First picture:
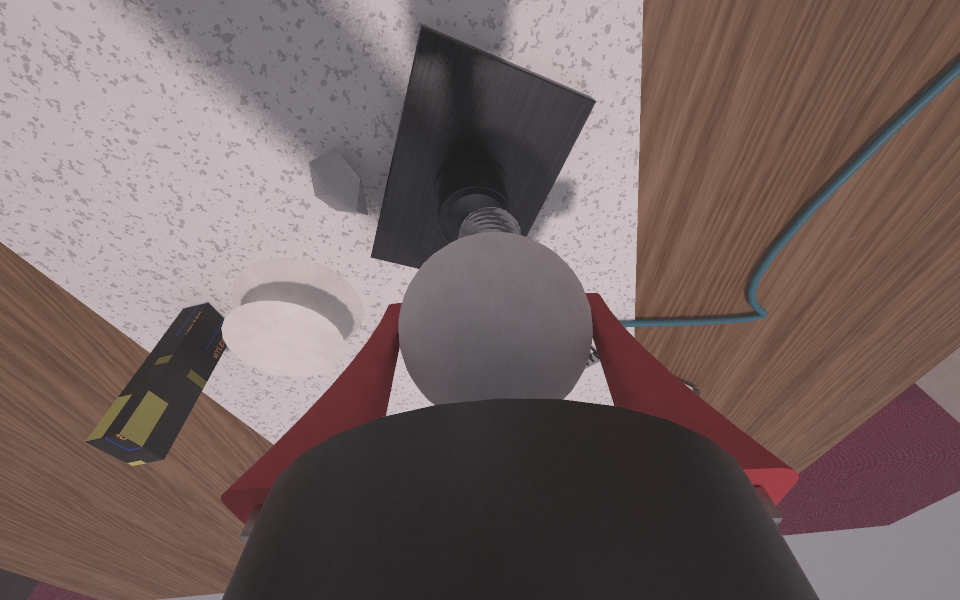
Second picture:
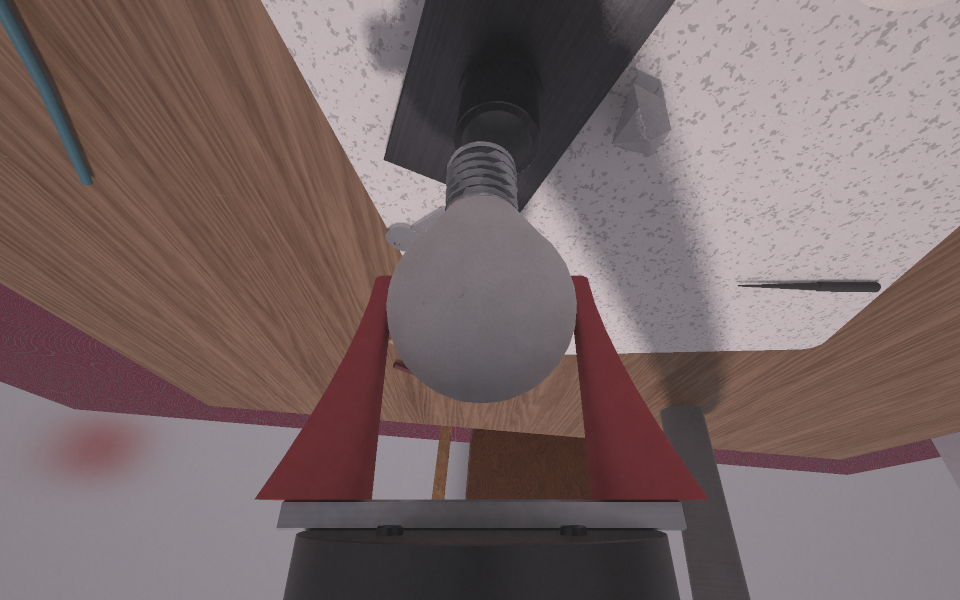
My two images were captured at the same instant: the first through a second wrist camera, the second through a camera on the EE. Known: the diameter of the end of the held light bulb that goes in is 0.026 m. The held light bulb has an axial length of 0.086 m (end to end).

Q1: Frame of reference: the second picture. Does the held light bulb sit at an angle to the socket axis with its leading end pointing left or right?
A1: left

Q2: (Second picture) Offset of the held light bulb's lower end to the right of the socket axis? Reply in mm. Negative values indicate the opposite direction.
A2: -5

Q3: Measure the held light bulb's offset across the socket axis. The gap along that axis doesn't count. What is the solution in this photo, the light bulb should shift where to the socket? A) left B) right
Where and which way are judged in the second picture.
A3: B

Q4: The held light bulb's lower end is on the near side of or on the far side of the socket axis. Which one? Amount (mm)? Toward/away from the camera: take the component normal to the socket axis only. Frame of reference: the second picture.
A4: 2 mm to the far side
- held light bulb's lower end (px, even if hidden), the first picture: [489, 234]
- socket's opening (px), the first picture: [475, 222]
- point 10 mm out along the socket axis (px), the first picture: [477, 234]
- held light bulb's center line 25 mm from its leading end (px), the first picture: [491, 266]
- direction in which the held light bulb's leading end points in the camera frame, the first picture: [-0.01, -0.60, 0.80]
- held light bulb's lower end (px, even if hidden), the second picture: [481, 168]
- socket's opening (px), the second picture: [496, 144]
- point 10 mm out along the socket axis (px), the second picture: [495, 160]
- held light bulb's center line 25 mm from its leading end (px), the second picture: [481, 220]
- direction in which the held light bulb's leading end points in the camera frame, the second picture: [0.00, -0.88, 0.48]
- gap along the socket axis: 13 mm
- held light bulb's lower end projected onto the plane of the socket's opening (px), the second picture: [483, 146]
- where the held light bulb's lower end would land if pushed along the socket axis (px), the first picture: [486, 218]
